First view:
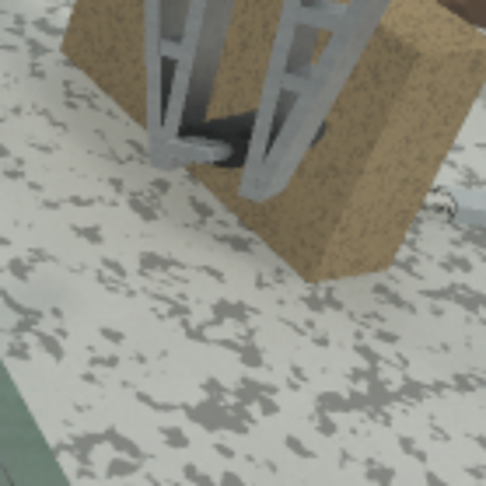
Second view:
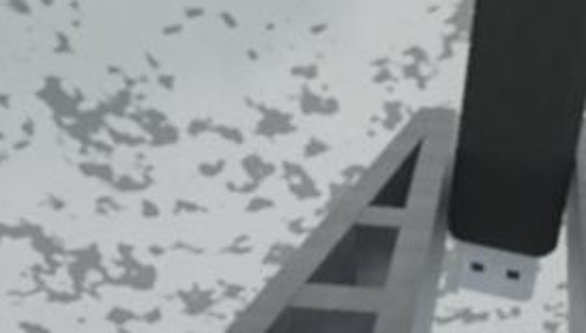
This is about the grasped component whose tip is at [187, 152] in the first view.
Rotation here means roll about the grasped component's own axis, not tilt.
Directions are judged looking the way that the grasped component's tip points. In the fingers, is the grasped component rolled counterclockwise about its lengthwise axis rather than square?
no
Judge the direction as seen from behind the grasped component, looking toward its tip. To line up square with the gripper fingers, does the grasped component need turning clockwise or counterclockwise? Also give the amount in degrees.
7° counterclockwise
